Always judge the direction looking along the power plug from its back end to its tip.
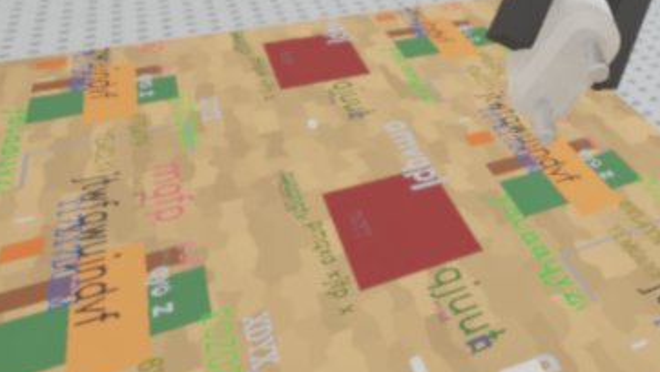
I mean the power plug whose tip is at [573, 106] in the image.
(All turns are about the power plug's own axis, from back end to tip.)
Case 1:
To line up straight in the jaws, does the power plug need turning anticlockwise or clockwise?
clockwise
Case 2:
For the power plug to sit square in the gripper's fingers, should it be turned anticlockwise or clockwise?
clockwise
